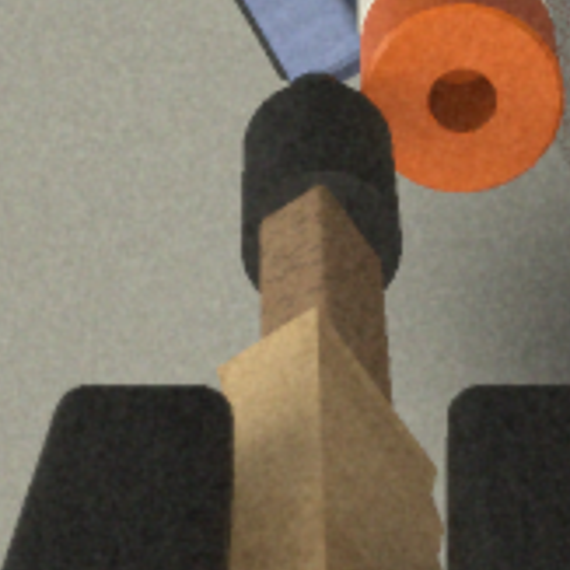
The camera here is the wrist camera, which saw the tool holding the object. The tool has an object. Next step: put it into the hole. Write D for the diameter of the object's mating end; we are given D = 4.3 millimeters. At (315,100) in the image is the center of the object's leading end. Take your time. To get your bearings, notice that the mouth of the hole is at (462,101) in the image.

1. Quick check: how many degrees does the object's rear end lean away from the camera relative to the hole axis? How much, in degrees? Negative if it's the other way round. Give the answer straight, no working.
-1
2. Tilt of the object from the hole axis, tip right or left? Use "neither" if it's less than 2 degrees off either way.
neither
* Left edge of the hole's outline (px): (428,103)
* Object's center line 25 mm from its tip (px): (321,254)
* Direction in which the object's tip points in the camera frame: [-0.02, -0.27, 0.96]
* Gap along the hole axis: 1 mm
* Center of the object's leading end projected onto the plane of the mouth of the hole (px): (315,96)
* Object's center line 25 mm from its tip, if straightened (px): (312,262)
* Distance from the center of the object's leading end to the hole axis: 10 mm
